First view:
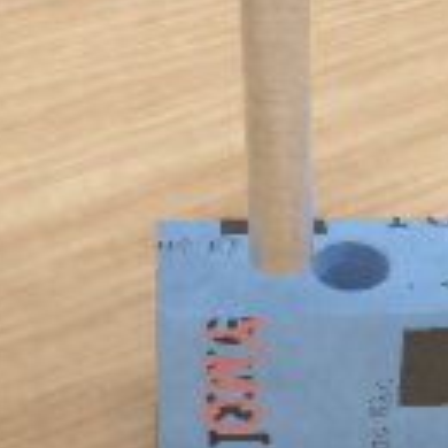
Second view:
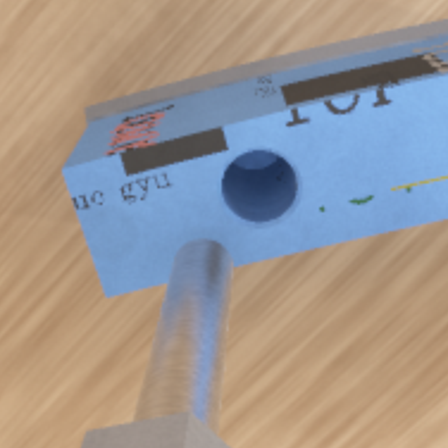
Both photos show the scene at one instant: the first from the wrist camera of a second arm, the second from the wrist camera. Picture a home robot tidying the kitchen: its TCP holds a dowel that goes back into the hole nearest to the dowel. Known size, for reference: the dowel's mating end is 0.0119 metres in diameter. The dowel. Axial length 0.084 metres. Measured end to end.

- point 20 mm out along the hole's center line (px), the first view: (355, 181)
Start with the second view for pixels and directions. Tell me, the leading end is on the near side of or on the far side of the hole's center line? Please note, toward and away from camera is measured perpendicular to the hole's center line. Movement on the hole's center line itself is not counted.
far side
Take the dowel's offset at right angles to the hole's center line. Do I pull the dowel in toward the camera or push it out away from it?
Pull it in toward the camera, 12.7 mm.
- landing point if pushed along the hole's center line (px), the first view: (280, 296)
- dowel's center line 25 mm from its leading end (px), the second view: (193, 321)
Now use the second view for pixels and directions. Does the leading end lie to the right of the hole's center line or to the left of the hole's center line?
left
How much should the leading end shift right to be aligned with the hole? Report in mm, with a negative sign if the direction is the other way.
+11.6
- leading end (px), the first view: (281, 254)
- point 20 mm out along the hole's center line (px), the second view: (263, 221)
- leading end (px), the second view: (203, 267)
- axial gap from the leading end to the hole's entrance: 10.4 mm
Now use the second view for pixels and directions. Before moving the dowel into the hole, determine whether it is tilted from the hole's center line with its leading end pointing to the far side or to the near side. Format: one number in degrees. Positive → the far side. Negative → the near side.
+1
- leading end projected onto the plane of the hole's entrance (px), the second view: (204, 247)
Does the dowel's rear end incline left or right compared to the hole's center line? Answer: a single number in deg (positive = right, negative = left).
-2
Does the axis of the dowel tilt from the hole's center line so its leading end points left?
no
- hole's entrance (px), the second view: (259, 188)
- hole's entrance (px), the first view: (350, 262)
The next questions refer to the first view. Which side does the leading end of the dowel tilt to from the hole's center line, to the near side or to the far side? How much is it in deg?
1 deg to the near side
